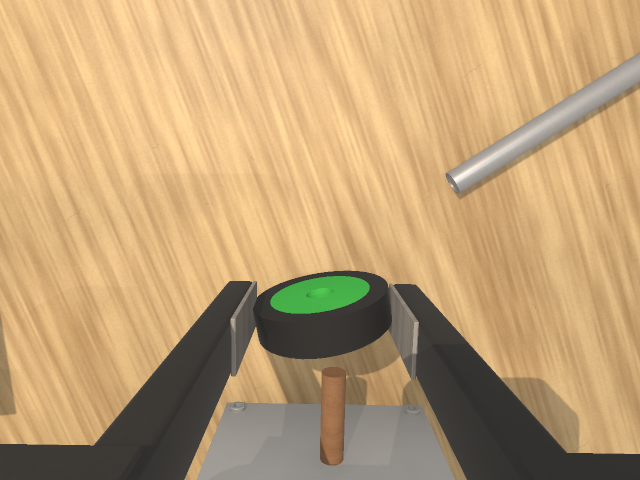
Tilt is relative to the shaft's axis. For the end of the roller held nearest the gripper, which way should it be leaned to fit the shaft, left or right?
right
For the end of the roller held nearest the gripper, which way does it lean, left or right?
left
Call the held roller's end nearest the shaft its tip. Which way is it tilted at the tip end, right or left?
right
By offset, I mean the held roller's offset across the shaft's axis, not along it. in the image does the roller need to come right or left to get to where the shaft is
right
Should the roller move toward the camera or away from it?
toward
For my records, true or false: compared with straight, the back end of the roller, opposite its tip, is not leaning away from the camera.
True
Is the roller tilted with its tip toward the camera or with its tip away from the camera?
It's tilted 5° with its tip away from the camera.
